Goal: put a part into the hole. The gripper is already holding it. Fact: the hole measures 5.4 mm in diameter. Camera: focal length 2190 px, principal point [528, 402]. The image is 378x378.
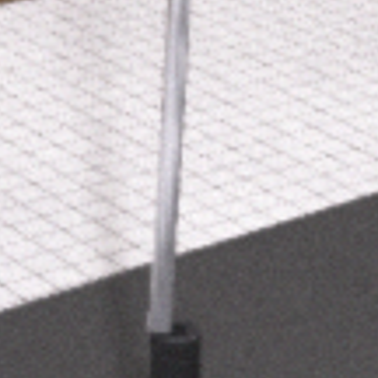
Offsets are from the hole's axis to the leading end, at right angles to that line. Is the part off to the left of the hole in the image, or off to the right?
It's off to the left.
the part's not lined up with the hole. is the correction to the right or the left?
to the right
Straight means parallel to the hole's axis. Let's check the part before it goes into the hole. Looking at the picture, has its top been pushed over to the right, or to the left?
Right
